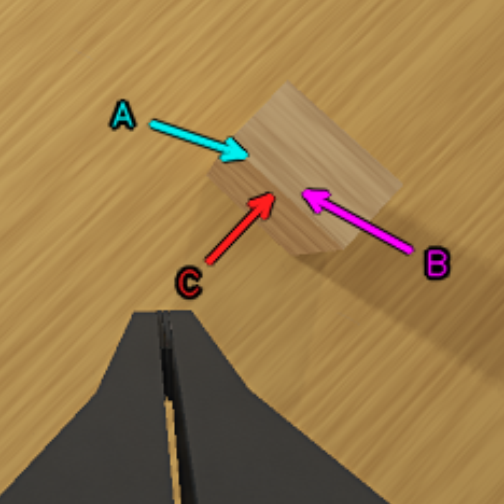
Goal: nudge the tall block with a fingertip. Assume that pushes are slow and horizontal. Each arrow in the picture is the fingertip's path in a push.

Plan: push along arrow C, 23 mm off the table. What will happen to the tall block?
It slides along with almost no turn.
